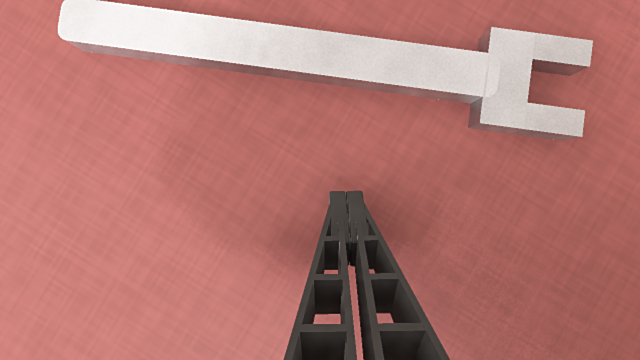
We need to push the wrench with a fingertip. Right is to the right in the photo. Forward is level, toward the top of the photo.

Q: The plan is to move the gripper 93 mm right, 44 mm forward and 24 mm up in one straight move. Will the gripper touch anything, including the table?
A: No
